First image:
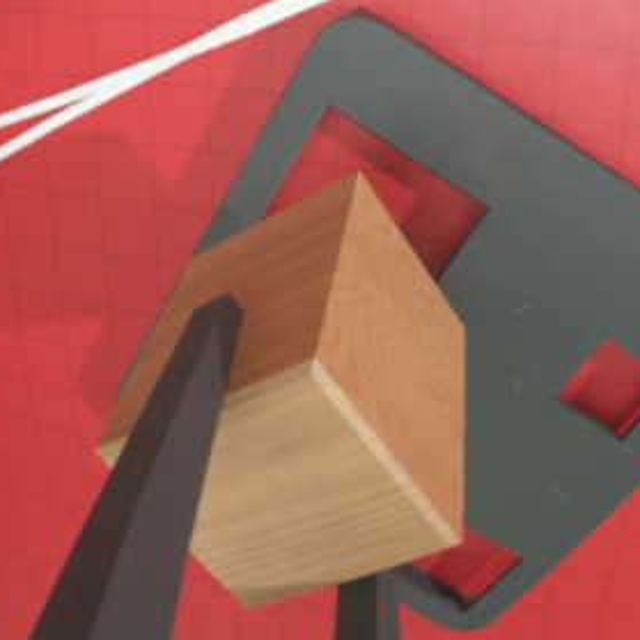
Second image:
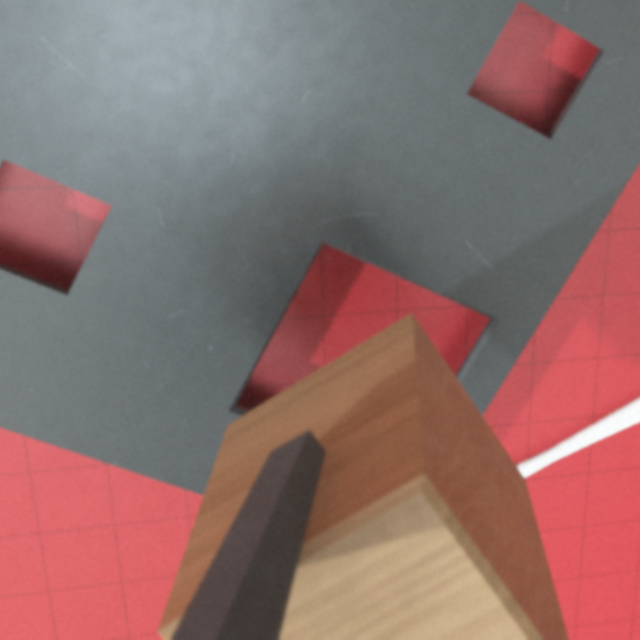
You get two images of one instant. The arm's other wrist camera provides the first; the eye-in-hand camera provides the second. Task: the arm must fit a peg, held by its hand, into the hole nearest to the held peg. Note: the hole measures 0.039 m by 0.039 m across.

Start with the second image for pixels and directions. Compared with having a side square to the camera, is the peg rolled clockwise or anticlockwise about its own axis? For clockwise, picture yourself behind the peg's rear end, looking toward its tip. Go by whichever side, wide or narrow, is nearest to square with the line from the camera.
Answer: anticlockwise
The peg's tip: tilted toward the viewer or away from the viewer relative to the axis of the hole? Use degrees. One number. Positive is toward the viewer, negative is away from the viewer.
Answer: -7
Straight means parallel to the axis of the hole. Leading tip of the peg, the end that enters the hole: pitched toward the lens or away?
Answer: Away
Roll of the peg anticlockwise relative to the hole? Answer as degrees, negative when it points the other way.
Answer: -29
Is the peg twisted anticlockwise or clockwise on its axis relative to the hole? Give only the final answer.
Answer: clockwise
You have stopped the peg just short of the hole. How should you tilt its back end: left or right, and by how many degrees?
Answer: Right, 7°
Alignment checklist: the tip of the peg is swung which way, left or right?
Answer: right
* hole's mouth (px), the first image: x=359, y=228
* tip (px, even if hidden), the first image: x=327, y=291
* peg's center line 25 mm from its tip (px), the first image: x=308, y=373
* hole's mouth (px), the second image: x=365, y=364
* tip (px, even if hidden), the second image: x=379, y=448
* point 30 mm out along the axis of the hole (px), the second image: x=388, y=445
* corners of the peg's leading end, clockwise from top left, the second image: x=239, y=423, x=409, y=319, x=515, y=473, x=351, y=569
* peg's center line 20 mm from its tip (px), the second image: x=378, y=510
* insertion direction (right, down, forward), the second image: [-0.20, -0.35, 0.91]
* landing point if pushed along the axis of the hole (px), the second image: x=357, y=366
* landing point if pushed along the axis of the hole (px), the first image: x=367, y=228
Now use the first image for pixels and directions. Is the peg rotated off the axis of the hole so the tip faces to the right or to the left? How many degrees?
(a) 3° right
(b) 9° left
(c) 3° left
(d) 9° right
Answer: b
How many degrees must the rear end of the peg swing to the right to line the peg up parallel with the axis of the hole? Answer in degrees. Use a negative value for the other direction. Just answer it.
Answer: -9
